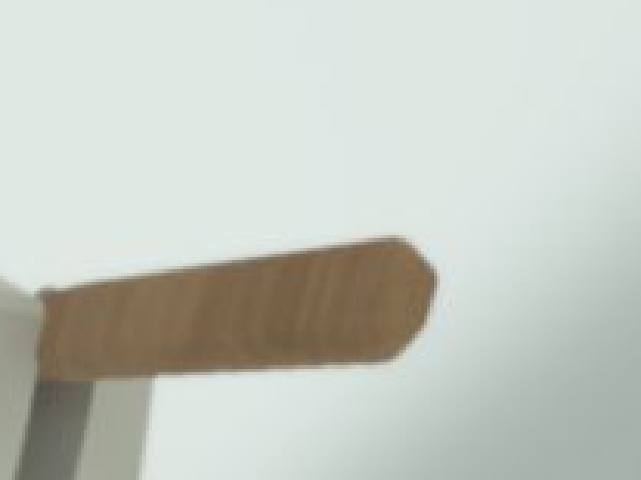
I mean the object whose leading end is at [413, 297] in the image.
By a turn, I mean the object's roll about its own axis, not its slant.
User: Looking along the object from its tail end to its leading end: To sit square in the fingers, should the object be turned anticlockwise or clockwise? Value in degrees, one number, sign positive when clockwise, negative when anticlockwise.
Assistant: 8
